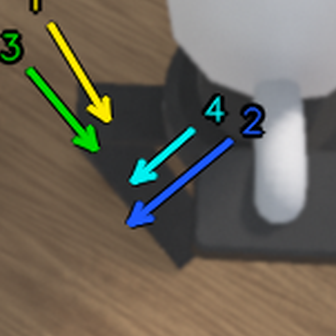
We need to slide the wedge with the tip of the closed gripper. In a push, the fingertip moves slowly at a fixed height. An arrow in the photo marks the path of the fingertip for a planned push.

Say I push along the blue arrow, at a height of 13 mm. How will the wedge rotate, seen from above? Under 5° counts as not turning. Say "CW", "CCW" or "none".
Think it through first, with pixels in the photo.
The push goes from [229, 141] to [131, 222].
In the photo, it goes mostly left.
The center of mass is at [133, 168].
The push's line passes below the center of mass.
Pushing left, below the center of mass, turns it clockwise.
Answer: CW
